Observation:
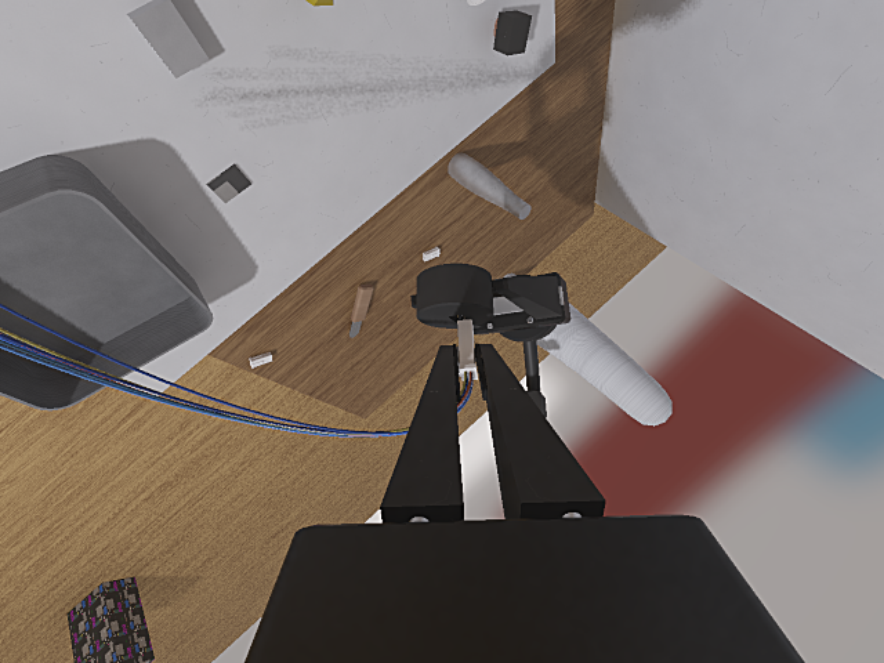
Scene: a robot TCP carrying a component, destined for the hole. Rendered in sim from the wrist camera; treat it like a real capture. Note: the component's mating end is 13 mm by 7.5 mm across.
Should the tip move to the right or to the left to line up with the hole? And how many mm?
3.1 mm left

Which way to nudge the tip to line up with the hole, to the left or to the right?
left

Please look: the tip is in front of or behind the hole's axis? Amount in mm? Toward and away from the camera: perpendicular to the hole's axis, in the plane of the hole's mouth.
Unclear from this view: probably between 11.0 mm in front and 0.0 mm. I'd look again from closer, or from another side.

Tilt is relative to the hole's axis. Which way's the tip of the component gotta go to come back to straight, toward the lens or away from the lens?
Toward

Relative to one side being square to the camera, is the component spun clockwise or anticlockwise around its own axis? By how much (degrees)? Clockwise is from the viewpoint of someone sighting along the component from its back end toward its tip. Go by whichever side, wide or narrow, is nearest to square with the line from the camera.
3° anticlockwise

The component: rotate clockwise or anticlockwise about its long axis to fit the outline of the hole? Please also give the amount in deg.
17° anticlockwise

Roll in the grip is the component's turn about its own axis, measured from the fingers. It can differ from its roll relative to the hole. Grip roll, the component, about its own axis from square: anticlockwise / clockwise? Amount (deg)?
6° anticlockwise

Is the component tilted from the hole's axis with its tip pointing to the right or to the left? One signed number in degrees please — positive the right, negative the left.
-1

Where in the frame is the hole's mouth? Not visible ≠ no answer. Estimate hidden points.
[459, 319]

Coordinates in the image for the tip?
[465, 325]

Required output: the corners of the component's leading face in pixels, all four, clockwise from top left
[457, 320], [471, 318], [473, 331], [459, 332]

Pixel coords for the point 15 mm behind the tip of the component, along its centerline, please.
[467, 351]

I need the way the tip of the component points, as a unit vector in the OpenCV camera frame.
[-0.02, -0.86, 0.51]

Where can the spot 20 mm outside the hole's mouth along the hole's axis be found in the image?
[460, 355]

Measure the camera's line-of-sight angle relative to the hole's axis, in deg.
72

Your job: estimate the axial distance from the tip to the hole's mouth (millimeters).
5.3

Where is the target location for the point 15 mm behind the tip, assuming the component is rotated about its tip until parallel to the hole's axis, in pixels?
[466, 353]

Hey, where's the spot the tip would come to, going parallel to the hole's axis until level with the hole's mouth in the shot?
[465, 316]
